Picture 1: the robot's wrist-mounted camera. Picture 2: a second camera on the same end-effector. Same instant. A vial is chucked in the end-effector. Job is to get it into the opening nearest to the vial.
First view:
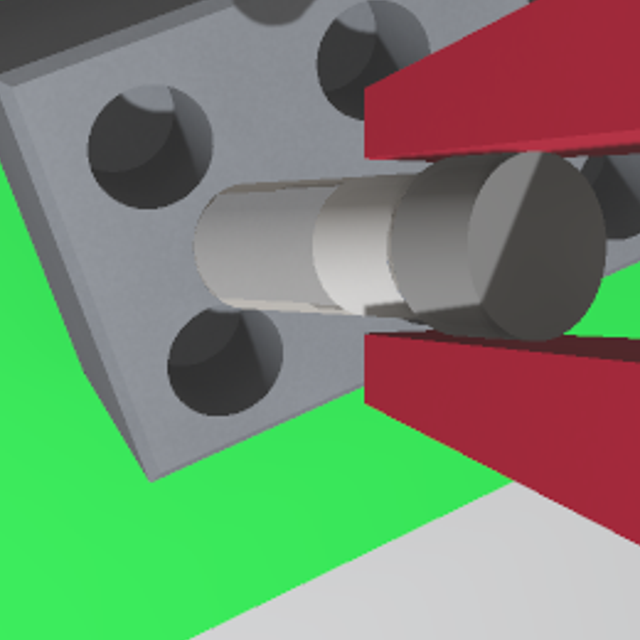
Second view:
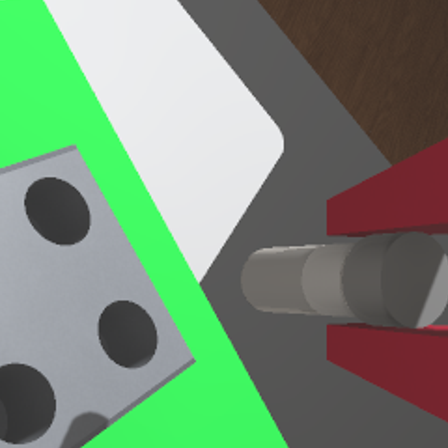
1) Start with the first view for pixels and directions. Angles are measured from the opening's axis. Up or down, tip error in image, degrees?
Down 14°
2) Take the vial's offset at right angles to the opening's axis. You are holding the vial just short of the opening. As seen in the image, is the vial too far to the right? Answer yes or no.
No
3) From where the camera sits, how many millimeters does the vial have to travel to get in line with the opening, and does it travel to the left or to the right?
2 mm, to the right
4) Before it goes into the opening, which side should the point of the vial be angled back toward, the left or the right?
It should be angled back toward the right.
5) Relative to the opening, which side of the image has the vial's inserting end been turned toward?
Left
